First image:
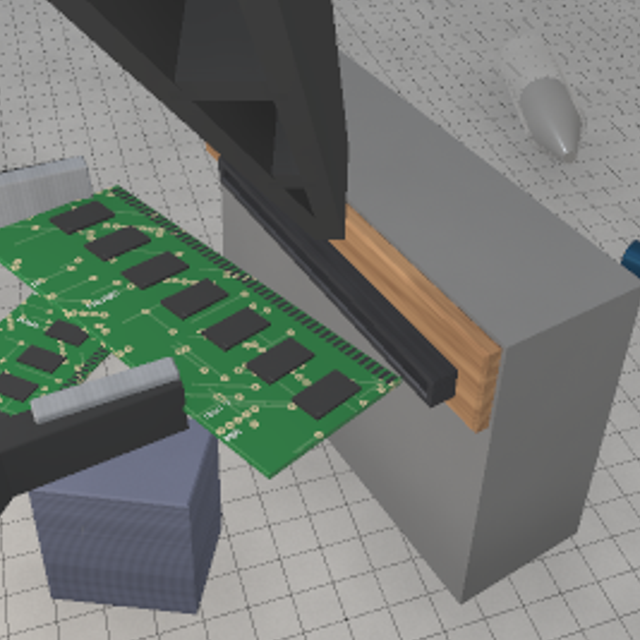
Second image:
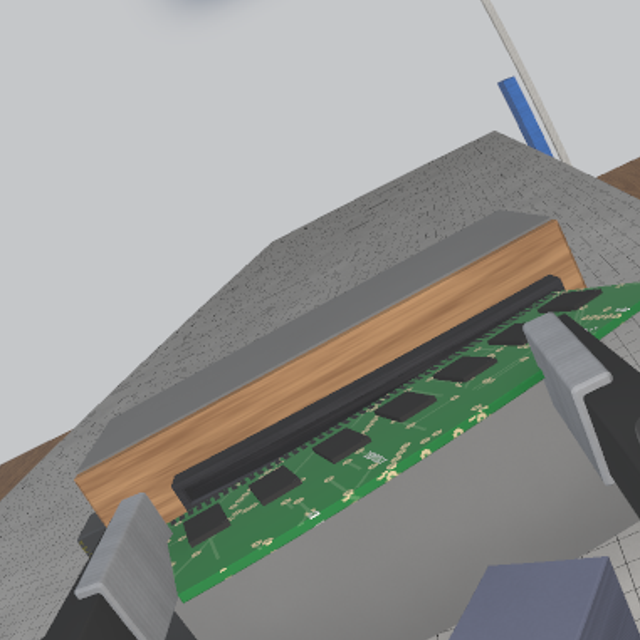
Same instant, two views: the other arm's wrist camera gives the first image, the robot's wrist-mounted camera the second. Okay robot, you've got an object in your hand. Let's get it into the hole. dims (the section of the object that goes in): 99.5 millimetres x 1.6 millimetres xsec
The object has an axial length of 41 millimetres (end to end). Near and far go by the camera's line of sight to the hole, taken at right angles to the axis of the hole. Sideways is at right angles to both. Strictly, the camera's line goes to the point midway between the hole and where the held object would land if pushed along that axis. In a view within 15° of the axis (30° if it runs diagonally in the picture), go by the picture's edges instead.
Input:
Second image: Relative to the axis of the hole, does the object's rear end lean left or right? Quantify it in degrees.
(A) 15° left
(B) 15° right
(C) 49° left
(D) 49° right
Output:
B

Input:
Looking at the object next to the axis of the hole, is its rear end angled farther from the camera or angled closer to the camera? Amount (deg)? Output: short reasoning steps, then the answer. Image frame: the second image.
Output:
Leading end at (376, 405)
30 mm back along its center line: (434, 419)
If it were straight, that would be at (400, 459)
The difference has a component of 18.5 px closer to the camera
At about 5.41 px/mm, that's 18.5 / 5.41 = 3.4 mm
Its rear end leans asin(3.4 / 30) = 7° that way, so its leading end points farther from the camera
So: 7° closer

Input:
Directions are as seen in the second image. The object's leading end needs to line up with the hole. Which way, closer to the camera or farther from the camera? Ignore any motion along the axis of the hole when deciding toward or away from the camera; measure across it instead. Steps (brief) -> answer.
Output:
The second image: leading end at (376, 405), hole at (373, 399)
The first image: leading end at (247, 275), hole at (311, 267)
Let g be the gap along the axis, d the offset away from the second image's camera, and s the offset to the right in the second image
s ≈ 0.0 mm
In the second image it looks 1.2 mm out along the axis: 0.33 g + 0.94 d = 1.2
In the first image it looks 15.4 mm out along the axis: 0.91 g + 0.3 d - 0.28 s = 15.4
Solving: g = 18.7 mm, d = -5.3 mm
So: Farther
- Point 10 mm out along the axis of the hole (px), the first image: (277, 279)
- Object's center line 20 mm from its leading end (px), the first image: (183, 307)
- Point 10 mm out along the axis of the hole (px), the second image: (379, 413)
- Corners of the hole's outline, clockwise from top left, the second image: (186, 489), (553, 292), (559, 305), (194, 501)
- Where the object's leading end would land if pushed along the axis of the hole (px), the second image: (364, 381)
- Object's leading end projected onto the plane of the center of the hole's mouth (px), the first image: (312, 252)

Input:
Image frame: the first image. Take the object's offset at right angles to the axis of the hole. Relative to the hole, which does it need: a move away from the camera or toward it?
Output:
away

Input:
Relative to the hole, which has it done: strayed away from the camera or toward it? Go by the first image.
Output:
toward
